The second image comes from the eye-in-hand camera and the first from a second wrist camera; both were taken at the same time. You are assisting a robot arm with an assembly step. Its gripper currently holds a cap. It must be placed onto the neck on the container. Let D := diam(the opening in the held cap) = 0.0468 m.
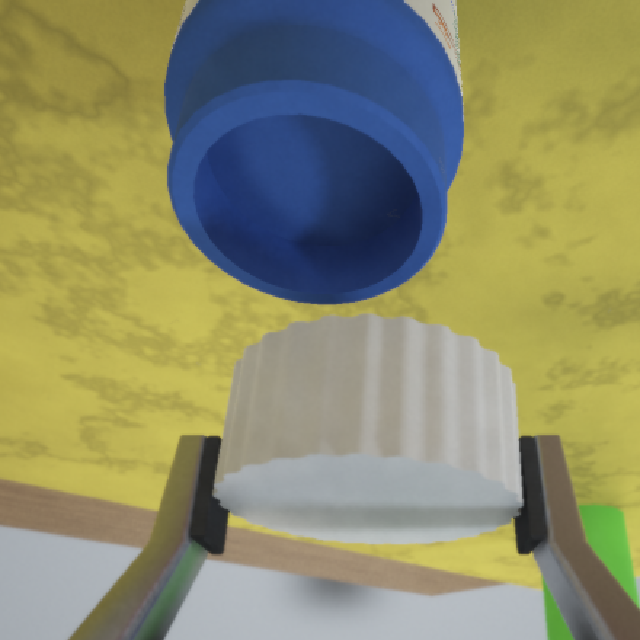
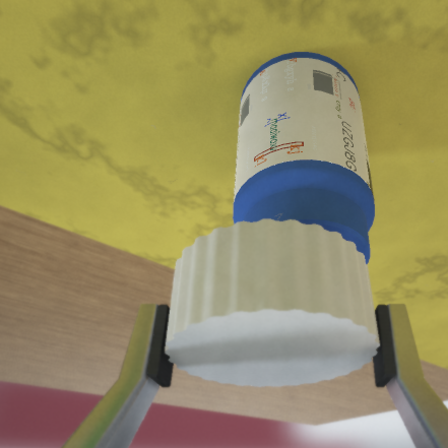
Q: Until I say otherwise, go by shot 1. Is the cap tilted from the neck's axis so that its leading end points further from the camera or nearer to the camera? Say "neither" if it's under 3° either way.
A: neither

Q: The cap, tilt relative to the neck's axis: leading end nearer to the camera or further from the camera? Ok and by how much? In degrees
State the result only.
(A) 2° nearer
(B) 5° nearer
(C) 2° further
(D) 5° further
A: A

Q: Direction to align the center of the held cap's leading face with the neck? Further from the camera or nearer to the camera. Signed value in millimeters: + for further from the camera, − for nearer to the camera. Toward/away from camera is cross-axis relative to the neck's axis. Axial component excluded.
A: -21.4

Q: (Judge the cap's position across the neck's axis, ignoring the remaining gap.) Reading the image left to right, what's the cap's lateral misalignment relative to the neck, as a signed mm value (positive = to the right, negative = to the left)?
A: +12.9 mm

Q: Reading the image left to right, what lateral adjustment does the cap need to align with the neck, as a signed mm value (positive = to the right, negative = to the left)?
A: -12.9 mm

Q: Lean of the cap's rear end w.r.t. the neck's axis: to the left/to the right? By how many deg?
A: 1° left

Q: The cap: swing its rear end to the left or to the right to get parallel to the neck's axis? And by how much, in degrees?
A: 1° right

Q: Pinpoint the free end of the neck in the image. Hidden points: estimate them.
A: (310, 220)

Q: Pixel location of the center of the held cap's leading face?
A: (374, 397)

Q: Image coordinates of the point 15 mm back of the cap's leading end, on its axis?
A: (370, 472)

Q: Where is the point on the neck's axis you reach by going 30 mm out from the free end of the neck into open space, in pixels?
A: (295, 376)

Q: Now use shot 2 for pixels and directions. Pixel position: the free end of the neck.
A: (305, 262)

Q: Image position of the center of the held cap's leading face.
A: (272, 281)

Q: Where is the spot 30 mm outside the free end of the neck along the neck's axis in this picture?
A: (307, 343)

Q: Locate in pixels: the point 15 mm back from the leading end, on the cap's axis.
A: (273, 331)

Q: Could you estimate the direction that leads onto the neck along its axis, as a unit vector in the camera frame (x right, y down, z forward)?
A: [-0.01, -0.89, 0.45]

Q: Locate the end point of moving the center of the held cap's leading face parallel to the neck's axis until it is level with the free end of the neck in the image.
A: (272, 221)

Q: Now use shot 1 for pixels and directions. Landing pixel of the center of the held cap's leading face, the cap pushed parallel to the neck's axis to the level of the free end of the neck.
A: (377, 308)

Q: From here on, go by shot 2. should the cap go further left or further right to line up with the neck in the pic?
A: further right
